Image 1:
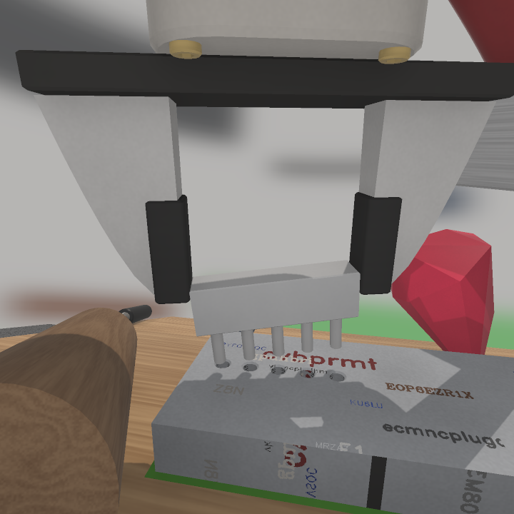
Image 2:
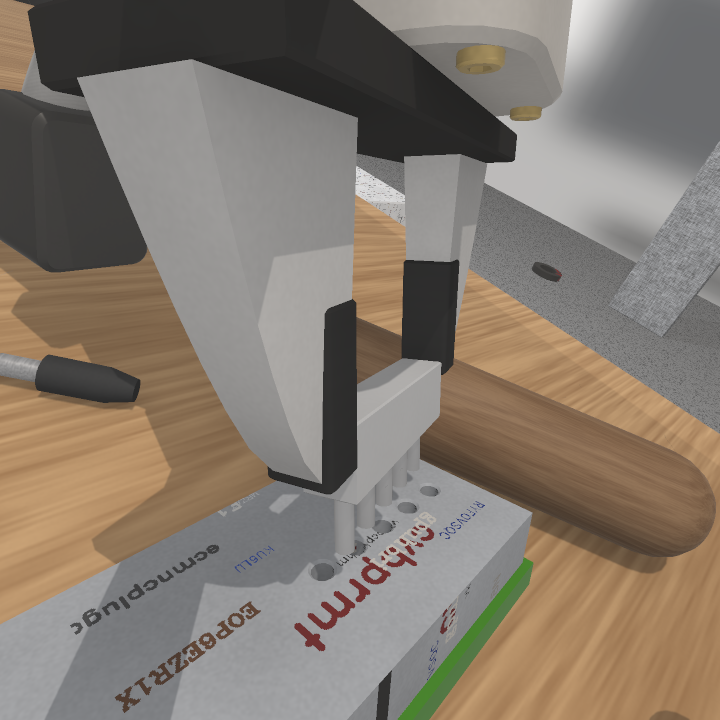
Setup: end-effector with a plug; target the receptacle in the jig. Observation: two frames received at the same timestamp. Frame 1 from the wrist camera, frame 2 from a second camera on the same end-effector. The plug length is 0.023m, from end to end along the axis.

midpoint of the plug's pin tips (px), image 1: [278, 352]
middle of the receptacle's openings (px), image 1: [278, 369]
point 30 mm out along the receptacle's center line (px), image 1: [280, 265]
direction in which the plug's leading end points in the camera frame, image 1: [0.07, 0.93, 0.36]
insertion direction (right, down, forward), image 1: [-0.01, 0.97, 0.25]
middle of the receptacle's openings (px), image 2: [382, 524]
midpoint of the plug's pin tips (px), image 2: [383, 502]
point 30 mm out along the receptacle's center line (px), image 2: [392, 382]
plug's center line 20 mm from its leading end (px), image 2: [384, 401]
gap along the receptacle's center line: 5.1 mm
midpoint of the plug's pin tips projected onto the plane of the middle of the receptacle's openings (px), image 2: [382, 524]
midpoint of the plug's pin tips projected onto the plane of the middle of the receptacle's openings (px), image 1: [278, 369]
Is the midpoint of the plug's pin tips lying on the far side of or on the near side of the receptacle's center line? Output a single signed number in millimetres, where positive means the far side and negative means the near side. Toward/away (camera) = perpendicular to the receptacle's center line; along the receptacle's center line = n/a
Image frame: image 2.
0.0
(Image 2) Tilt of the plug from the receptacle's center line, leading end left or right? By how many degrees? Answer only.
right, 3 deg
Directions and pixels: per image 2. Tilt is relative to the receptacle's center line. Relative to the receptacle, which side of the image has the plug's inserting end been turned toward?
Right
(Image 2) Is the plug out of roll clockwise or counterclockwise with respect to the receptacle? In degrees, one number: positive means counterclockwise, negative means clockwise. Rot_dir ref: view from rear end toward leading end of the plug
16
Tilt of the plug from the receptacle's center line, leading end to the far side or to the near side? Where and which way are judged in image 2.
near side
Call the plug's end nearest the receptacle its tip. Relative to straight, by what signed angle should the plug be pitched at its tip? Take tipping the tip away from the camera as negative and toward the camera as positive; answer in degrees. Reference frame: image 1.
+6°
